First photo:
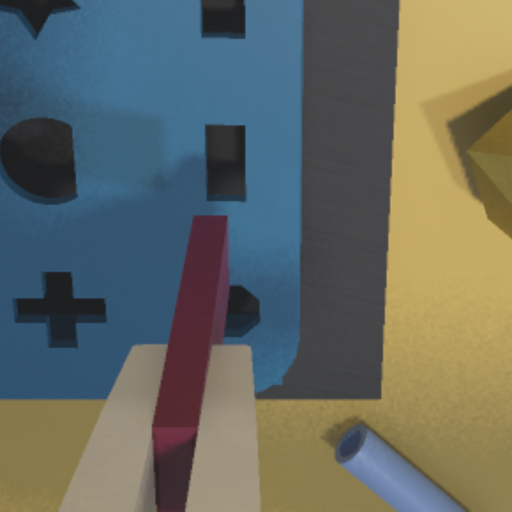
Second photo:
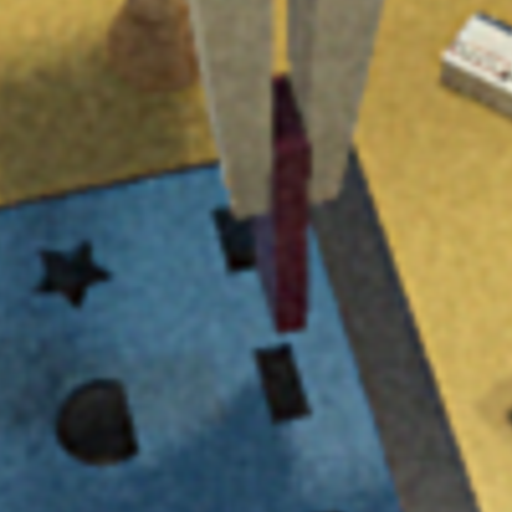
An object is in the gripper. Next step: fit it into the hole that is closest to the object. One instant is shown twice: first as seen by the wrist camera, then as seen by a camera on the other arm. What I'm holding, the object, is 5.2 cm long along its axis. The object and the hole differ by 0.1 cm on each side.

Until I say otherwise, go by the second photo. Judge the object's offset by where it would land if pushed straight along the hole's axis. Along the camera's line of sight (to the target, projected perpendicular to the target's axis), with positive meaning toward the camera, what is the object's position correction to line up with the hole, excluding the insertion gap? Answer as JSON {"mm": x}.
{"mm": -0.6}
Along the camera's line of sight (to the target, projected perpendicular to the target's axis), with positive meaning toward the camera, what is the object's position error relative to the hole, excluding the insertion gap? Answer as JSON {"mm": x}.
{"mm": 0.6}
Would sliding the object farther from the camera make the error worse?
No
